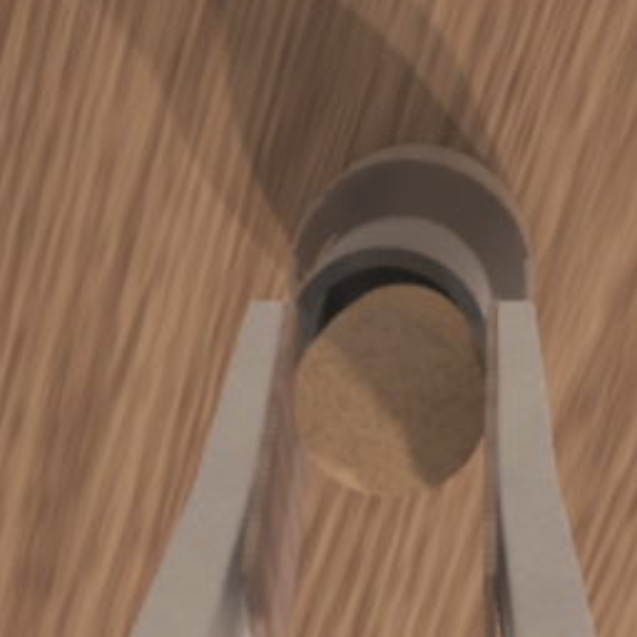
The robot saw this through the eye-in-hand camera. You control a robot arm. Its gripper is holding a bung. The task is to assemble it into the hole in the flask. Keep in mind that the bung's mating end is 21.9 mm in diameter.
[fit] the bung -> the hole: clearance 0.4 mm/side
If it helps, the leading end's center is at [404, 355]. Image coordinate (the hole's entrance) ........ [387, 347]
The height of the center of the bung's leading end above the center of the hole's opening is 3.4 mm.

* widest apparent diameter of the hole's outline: 165 px
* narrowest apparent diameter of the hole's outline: 159 px
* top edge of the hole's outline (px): [385, 266]
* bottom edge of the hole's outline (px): [388, 426]
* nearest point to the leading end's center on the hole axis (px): [385, 353]
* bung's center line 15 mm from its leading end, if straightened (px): [396, 383]
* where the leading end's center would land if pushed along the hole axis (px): [405, 349]
